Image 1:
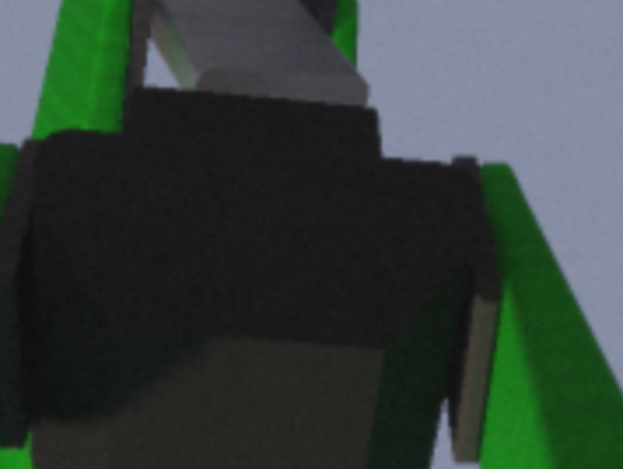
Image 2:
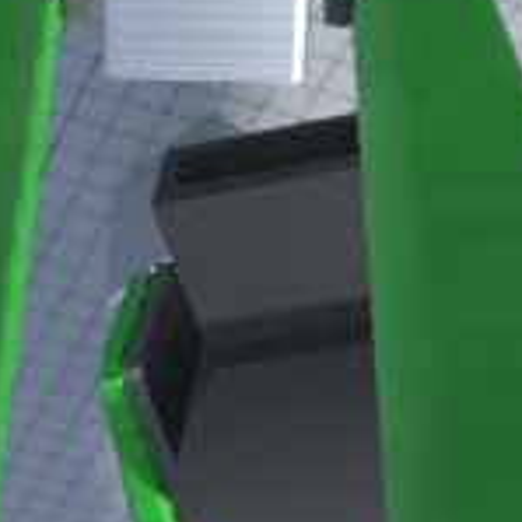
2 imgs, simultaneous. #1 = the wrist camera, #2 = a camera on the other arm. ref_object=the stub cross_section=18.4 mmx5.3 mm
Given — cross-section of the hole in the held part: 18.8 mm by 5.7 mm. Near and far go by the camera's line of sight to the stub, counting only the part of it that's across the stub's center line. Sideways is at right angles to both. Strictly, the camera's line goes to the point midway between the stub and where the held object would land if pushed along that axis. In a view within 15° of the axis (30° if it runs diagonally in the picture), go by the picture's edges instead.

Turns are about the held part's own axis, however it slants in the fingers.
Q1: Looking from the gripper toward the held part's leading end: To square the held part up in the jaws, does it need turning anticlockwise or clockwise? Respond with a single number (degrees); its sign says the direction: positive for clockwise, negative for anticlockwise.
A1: -3
